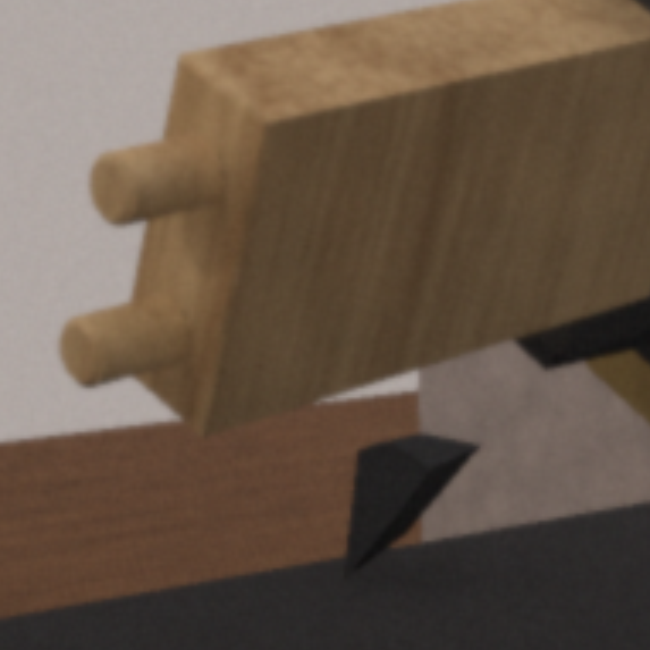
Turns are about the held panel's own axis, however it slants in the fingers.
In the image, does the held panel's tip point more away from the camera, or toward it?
Toward

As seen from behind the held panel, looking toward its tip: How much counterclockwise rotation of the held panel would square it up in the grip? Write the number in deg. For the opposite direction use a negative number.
7

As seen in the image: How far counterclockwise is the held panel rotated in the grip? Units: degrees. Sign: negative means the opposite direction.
7
